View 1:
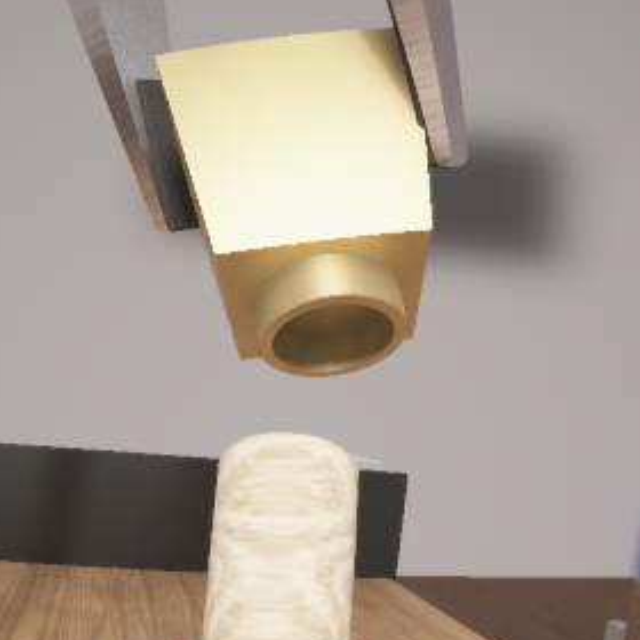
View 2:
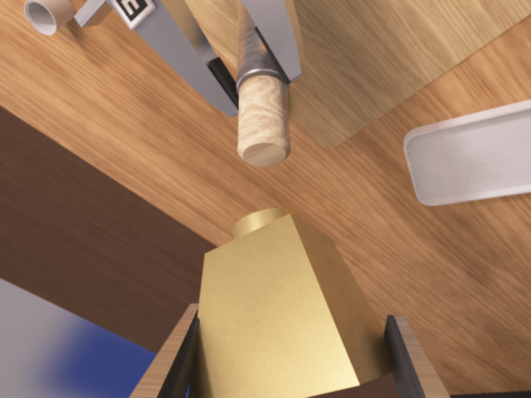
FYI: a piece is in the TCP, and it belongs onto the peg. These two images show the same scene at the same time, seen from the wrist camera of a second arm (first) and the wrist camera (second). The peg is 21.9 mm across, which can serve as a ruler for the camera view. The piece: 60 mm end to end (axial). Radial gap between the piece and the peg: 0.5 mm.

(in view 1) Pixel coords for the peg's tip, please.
(289, 453)
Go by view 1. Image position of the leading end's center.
(333, 340)
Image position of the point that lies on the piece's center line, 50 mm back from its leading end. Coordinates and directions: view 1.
(298, 156)
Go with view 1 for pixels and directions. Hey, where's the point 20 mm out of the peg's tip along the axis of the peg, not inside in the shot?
(297, 341)
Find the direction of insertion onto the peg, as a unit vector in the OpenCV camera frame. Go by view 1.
[-0.07, 0.95, -0.29]
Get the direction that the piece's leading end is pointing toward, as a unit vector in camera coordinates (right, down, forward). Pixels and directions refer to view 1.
[0.11, 0.93, -0.36]
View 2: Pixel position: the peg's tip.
(264, 155)
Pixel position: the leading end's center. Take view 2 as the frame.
(266, 224)
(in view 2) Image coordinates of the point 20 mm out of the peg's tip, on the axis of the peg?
(265, 198)
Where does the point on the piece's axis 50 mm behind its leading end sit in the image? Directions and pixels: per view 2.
(298, 357)
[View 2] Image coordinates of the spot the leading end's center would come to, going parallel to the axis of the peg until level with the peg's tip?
(265, 170)
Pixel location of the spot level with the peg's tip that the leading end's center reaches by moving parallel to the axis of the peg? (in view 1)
(327, 474)
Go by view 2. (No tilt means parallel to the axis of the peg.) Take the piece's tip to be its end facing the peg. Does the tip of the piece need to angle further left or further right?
Further right
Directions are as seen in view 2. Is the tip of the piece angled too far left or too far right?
Too far left
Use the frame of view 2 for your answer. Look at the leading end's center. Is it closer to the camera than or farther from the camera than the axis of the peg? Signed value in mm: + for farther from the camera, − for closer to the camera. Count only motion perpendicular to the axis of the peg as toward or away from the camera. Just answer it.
11.6
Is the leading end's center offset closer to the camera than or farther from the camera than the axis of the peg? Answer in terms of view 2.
Farther
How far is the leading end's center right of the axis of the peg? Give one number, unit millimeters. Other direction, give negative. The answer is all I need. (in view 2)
0.3
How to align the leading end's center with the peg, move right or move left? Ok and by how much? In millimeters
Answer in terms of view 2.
Left, 0.3 mm
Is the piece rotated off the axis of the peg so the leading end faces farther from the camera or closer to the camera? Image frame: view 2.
Farther
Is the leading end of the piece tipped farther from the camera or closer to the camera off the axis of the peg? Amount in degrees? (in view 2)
Farther, 3 deg
